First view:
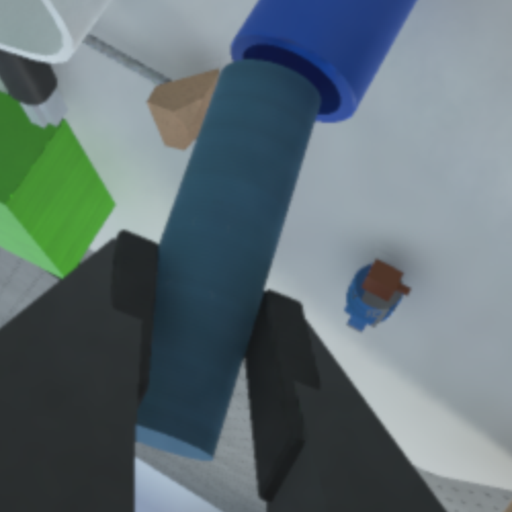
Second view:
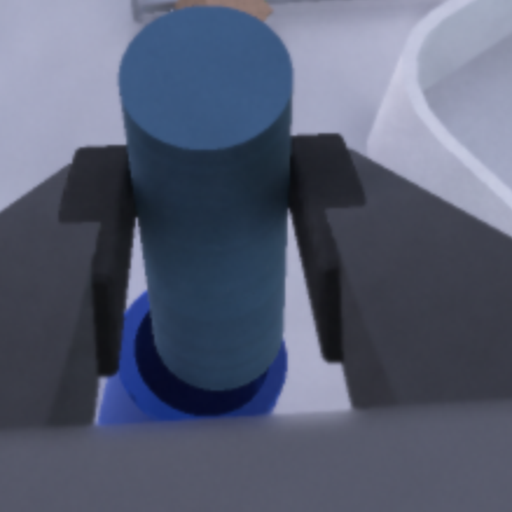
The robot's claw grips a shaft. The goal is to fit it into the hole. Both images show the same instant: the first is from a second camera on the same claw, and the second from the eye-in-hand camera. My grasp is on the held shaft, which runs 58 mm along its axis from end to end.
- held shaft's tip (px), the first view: [269, 89]
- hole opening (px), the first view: [290, 80]
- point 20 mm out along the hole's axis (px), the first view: [231, 180]
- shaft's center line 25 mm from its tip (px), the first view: [224, 226]
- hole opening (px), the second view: [202, 351]
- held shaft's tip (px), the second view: [218, 326]
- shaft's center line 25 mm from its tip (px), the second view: [213, 235]
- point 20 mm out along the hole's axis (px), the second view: [227, 269]
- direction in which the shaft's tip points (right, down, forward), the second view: [0.01, 0.64, 0.76]
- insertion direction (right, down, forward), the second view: [-0.17, 0.70, 0.69]
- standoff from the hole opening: 2.3 mm
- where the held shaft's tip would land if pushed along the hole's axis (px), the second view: [215, 335]
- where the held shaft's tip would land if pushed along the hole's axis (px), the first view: [276, 78]

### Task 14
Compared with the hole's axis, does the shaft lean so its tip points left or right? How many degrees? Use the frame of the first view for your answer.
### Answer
11° left

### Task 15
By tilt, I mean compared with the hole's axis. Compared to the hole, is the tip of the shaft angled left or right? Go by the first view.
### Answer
Left.

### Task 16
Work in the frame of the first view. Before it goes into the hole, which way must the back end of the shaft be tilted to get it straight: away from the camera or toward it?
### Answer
The back end must be tilted 4° away from the camera.

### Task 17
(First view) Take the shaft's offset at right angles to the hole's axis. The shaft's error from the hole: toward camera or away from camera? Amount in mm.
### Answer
Away from camera, 2.1 mm.

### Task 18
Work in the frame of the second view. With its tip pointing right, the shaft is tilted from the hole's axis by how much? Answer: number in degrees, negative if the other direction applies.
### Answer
9

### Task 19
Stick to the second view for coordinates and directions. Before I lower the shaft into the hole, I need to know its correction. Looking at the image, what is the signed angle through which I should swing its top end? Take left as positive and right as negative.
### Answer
-9°
